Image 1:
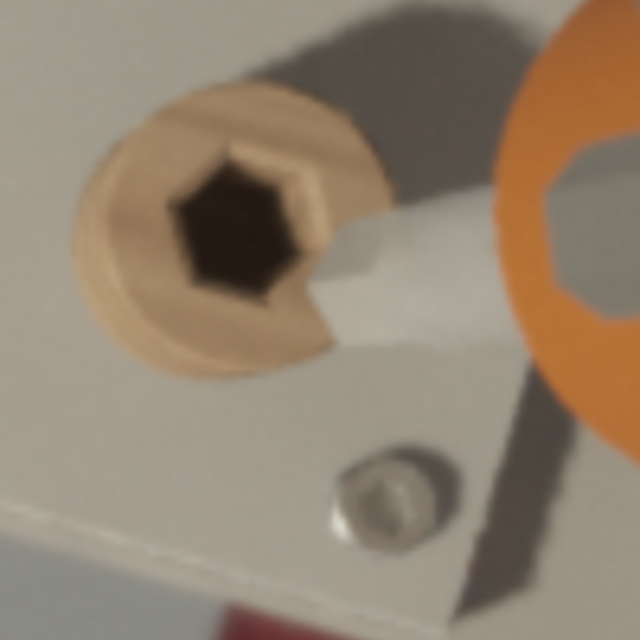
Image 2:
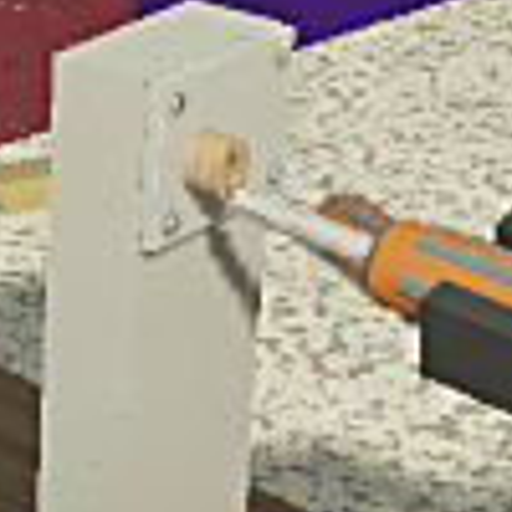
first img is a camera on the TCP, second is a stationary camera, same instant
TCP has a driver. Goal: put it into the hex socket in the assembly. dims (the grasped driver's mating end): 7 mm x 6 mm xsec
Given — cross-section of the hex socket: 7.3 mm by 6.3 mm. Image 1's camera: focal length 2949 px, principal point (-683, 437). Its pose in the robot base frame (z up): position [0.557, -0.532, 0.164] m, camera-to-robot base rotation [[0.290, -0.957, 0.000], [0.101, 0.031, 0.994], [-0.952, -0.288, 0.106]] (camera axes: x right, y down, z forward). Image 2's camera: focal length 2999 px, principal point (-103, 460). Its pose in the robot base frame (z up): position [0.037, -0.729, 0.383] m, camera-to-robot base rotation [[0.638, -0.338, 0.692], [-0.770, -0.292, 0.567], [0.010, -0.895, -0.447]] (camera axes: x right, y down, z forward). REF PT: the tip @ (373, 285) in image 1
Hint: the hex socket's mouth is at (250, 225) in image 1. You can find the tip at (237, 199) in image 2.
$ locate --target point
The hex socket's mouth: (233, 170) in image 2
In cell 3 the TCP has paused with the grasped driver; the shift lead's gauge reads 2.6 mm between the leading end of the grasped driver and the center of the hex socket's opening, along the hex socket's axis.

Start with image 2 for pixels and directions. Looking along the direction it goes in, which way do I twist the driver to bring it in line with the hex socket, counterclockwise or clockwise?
Twist it 16.8° clockwise.
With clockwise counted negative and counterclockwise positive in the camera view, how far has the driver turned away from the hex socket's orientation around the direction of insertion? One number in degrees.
+16.8°
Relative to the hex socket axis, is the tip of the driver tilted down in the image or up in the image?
Up
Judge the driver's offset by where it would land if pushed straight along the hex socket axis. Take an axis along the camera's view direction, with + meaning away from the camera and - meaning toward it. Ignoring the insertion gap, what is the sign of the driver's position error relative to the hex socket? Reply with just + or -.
+
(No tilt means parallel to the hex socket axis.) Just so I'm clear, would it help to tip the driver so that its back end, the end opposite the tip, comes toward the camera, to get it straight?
Yes
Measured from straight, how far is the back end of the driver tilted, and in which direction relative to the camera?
2.7°, away from the camera
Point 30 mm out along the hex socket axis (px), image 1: (410, 148)
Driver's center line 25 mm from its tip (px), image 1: (589, 247)
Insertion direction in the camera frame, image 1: [0.10, 0.03, 0.99]
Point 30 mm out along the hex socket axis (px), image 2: (345, 202)
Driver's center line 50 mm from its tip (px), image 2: (426, 274)
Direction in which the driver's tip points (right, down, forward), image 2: [-0.77, -0.37, 0.52]
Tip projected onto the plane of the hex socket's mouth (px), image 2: (227, 197)
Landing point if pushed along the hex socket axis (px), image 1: (360, 290)
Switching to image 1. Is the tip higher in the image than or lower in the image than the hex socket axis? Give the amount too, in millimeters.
Lower, 3 mm
